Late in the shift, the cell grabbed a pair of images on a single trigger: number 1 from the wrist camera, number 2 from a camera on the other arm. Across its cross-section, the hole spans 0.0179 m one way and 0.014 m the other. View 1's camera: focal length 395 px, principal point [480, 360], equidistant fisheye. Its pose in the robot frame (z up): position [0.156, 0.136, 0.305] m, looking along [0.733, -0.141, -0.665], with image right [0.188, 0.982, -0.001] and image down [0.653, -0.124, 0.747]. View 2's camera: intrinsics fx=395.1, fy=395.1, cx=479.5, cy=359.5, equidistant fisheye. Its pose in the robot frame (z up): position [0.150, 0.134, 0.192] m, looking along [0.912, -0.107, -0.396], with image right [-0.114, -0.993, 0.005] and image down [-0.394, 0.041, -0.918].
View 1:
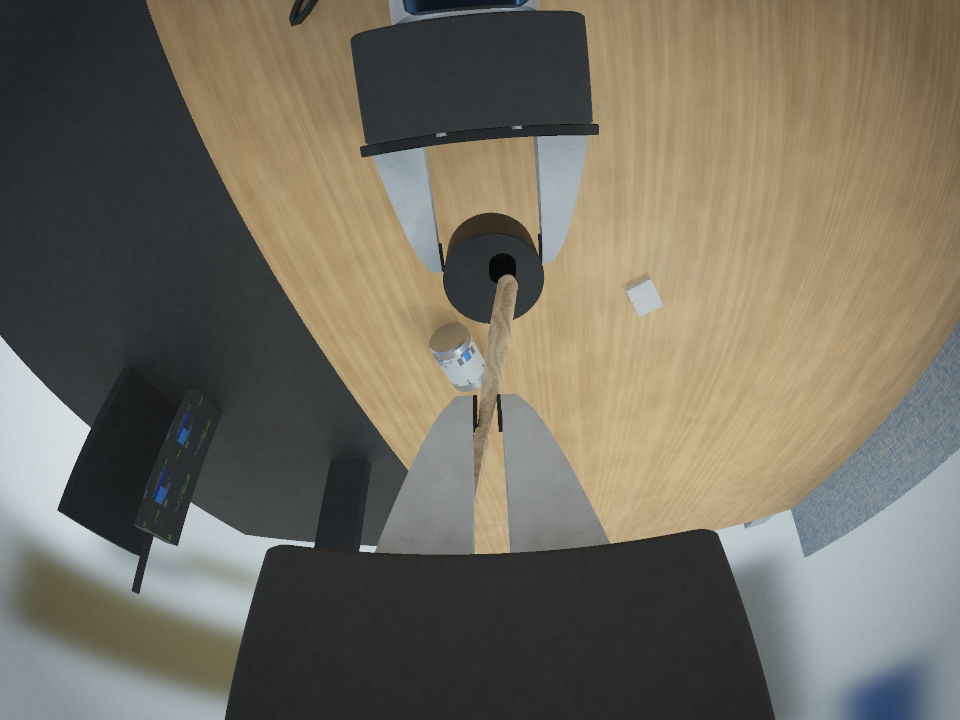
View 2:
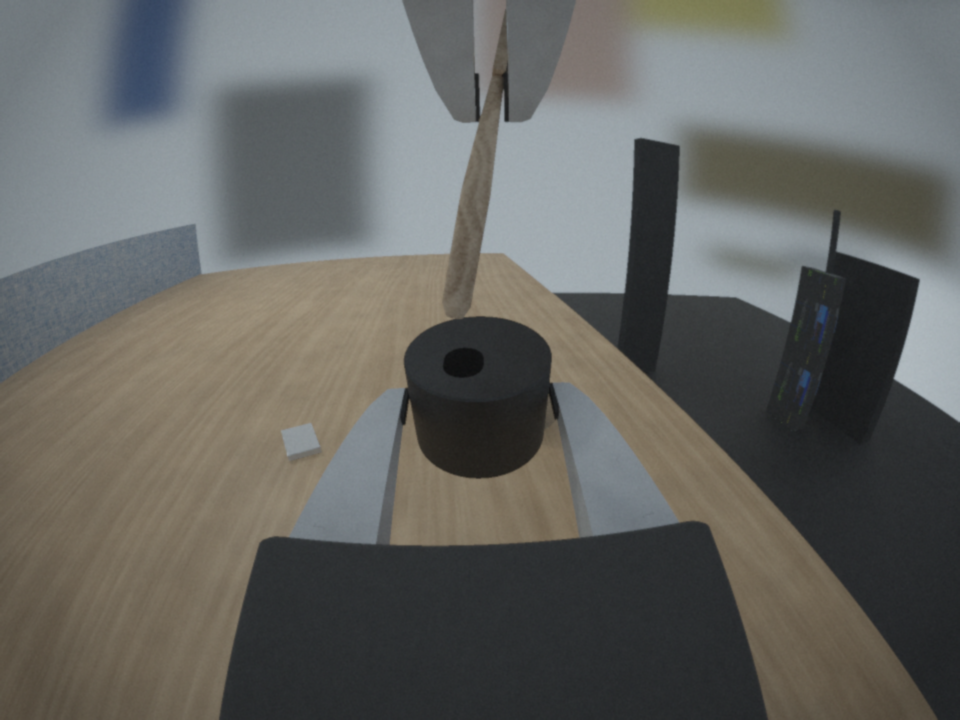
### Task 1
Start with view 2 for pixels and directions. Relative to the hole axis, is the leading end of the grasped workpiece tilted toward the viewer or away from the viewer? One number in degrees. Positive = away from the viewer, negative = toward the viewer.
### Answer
-18
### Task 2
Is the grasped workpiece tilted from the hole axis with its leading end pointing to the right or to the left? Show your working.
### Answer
Leading end at [454, 316]
50 mm back along its center line: [482, 158]
If it were straight, that would be at [445, 153]
The difference has a component of 38.8 px to the right
At about 3.54 px/mm, that's 38.8 / 3.54 = 11.0 mm
Its back end leans asin(11.0 / 50) = 13° that way, so its leading end points to the left
Answer: Left
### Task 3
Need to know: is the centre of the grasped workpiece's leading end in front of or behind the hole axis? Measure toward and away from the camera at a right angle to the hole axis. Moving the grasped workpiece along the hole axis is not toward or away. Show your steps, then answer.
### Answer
View 2: leading end at [454, 316], hole at [463, 361]
View 1: leading end at [508, 280], hole at [502, 269]
Let g be the gap along the axis, d the offset away from view 2's camera, and s the offset to the right in view 2
s ≈ -2.0 mm
In view 2 it looks 14.4 mm out along the axis: 0.81 g + 0.58 d + 0.01 s = 14.4
In view 1 it looks 5.6 mm out along the axis: 0.4 g + 0.92 d - 0.02 s = 5.6
Solving: g = 19.6 mm, d = -2.5 mm
Answer: In front
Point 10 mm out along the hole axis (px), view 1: [503, 277]
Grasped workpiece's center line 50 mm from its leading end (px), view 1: [493, 368]
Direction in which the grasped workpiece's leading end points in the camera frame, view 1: [0.16, -0.81, 0.56]
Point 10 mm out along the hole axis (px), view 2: [462, 337]
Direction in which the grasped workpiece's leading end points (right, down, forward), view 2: [-0.17, 0.94, 0.28]
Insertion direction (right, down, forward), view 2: [0.02, 0.82, 0.58]
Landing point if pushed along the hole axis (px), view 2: [458, 366]
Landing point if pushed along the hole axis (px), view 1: [505, 264]
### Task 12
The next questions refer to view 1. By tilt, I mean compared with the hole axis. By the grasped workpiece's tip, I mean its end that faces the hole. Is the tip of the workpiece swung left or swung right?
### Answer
It's swung right.
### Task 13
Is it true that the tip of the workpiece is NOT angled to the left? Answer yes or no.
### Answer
yes
